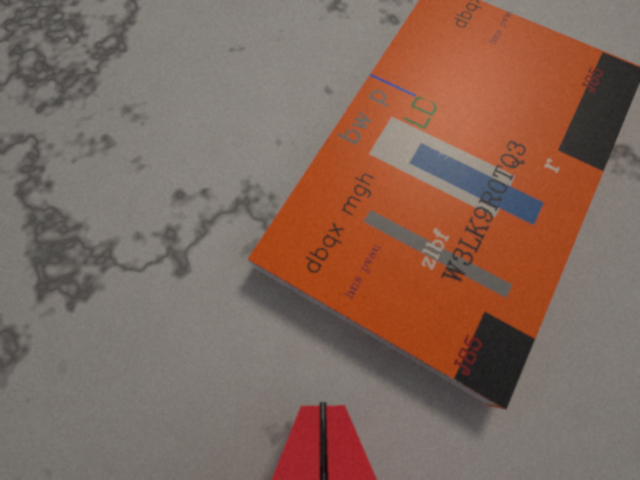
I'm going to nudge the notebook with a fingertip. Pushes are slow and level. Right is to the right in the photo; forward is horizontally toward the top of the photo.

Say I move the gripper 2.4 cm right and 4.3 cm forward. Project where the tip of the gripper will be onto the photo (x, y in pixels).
[400, 271]

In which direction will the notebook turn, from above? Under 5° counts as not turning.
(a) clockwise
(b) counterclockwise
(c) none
c
